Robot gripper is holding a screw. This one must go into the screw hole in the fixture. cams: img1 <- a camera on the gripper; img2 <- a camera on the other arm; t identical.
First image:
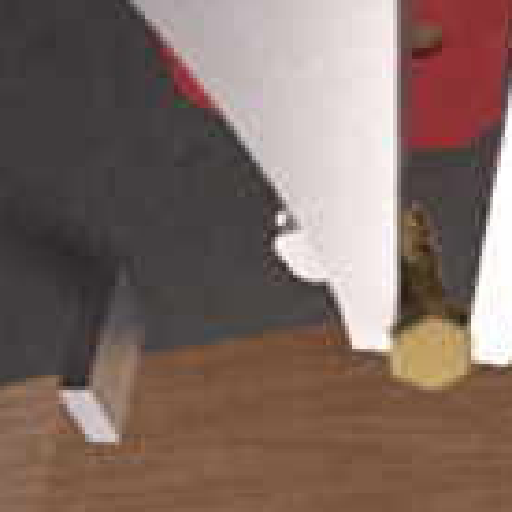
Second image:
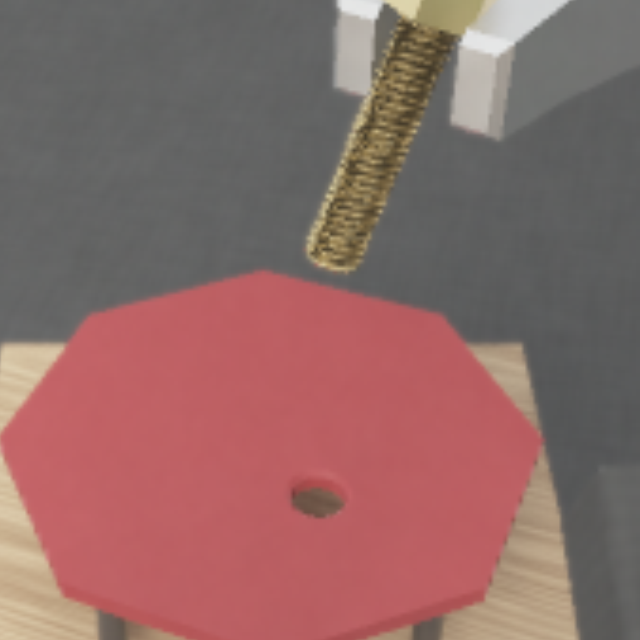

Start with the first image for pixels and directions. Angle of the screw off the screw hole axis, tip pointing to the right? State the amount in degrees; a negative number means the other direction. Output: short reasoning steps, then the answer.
Tip at [406, 221]
30 mm back along its center line: [425, 314]
If it were straight, that would be at [393, 356]
The difference has a component of 26.7 px to the right
At about 6.19 px/mm, that's 26.7 / 6.19 = 4.3 mm
Its rear end leans asin(4.3 / 30) = 8° that way, so its tip points to the left
Answer: -8
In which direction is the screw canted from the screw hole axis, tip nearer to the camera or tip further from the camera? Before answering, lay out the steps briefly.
If it were straight, the screw would be seen about 49° from end-on
It's seen about 30° from end-on
Its rear end leans 49 - 30 = 19° nearer to the camera, so its tip points further from the camera
Answer: further
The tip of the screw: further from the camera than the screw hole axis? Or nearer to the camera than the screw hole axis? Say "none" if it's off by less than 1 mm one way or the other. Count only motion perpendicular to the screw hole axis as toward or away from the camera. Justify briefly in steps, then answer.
The first image: tip at [406, 221], screw hole at [419, 40]
The second image: tip at [330, 259], screw hole at [318, 493]
Let g be the gap along the axis, d the offset away from the first image's camera, and s the offset to the right in the first image
s ≈ 1.5 mm
In the first image it looks 33.8 mm out along the axis: 0.62 g + 0.78 d = 33.8
In the second image it looks 32.0 mm out along the axis: 0.7 g - 0.61 d - 0.37 s = 32.0
Solving: g = 49.8 mm, d = 3.8 mm
Answer: further
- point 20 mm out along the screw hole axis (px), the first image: [412, 100]
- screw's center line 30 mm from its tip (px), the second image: [416, 52]
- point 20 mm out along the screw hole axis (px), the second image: [325, 402]
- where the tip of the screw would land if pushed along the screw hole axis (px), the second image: [313, 511]
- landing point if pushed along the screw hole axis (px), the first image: [424, 54]
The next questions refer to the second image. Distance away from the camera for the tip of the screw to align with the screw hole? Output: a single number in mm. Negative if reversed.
4.0
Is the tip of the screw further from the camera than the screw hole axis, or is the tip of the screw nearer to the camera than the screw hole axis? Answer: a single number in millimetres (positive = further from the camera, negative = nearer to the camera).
-4.0
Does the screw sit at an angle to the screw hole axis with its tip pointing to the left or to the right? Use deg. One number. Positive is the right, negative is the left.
-17
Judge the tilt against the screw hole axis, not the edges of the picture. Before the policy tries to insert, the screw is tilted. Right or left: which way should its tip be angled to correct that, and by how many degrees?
Right, 17 degrees
